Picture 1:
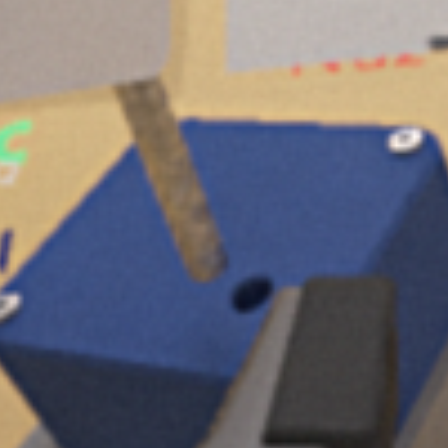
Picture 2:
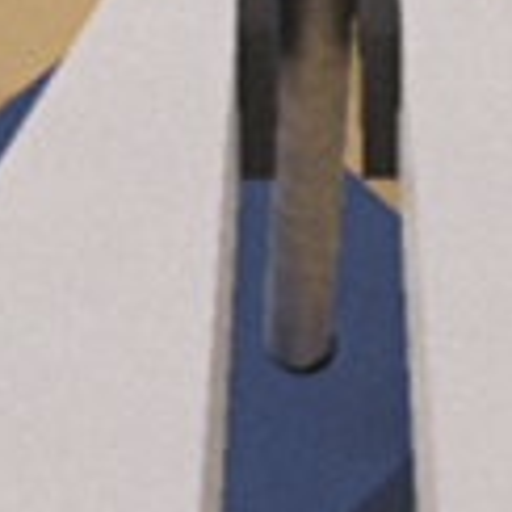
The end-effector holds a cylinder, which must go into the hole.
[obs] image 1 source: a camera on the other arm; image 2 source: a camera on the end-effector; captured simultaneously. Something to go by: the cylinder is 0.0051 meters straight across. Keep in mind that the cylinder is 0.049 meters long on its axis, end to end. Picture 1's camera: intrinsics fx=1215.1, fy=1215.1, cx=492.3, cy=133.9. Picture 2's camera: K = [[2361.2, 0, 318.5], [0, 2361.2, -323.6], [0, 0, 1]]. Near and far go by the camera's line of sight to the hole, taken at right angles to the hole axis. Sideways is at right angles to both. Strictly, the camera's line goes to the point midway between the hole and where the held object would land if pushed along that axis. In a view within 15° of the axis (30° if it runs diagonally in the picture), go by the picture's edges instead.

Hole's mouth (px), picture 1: (250, 294)
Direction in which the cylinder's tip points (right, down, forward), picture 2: [-0.04, 0.75, 0.66]
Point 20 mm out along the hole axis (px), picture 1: (185, 173)
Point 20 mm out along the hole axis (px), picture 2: (303, 212)
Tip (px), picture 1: (209, 269)
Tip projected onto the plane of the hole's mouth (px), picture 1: (227, 302)
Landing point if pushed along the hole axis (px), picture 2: (297, 374)
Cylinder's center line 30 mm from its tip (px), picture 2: (312, 95)
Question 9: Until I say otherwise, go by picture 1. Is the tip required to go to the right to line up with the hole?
Yes
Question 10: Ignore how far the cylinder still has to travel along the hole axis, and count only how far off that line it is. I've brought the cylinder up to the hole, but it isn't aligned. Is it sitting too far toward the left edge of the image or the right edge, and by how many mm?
The left edge, 2.9 mm
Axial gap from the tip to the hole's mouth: 5.7 mm
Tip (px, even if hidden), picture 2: (297, 340)
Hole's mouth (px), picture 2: (304, 340)
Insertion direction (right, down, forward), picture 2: [0.00, 0.68, 0.73]
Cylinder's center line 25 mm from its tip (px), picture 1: (145, 104)
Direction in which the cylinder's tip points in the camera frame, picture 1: [0.15, 0.80, 0.59]
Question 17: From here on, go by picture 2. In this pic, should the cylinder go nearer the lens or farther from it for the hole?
Farther
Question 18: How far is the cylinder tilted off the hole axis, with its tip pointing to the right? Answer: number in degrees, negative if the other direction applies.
-3
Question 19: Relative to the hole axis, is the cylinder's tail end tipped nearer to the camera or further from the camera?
Further
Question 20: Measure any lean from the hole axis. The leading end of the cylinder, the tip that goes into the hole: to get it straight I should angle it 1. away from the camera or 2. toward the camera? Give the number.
1
